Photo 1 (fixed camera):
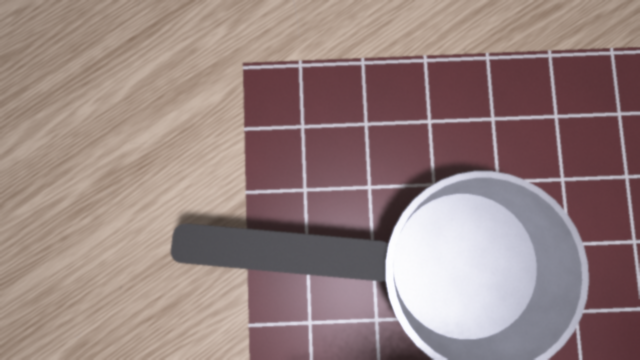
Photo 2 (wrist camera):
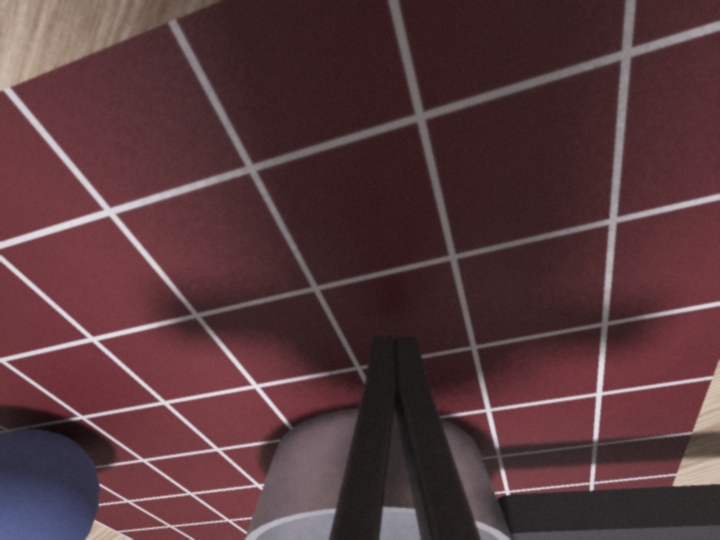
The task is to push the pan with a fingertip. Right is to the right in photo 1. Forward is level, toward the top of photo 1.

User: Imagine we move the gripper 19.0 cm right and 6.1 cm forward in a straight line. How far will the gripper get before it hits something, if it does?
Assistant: About 13.5 cm
